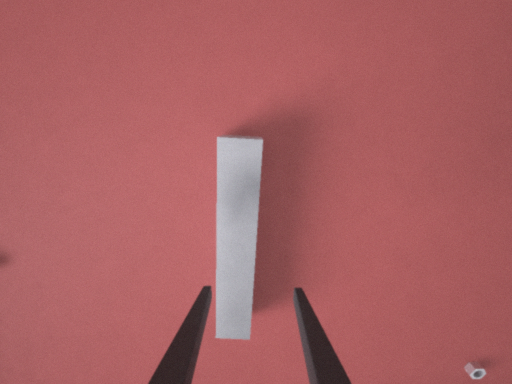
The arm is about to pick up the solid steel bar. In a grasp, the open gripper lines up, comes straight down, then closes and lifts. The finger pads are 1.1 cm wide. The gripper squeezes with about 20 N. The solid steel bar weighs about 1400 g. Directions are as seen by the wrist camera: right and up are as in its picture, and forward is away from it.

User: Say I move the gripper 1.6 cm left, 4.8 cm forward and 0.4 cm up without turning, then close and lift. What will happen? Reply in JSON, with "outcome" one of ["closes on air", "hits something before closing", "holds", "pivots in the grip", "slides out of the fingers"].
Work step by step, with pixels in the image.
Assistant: Open fingertips: (203, 260) and (263, 261)
Their height above the table: 3.8 cm
Way in: clear.
Between the pads: nothing. They close 0.9 cm short of it.
Answer: {"outcome": "closes on air"}

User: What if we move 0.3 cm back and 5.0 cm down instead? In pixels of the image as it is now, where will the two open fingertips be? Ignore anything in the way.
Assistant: (210, 378) and (294, 380)

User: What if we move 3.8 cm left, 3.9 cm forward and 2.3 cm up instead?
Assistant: (171, 239) and (235, 241)

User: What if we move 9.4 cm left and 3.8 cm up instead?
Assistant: (54, 228) and (136, 230)

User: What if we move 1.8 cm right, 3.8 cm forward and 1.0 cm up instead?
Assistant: (245, 256) and (309, 258)

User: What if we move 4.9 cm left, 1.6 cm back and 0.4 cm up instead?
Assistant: (113, 296) and (205, 297)

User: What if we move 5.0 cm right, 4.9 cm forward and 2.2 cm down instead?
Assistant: (285, 292) and (345, 293)

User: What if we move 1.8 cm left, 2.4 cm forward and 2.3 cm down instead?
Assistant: (193, 310) and (262, 311)

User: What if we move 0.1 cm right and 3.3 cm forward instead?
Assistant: (221, 272) and (287, 273)
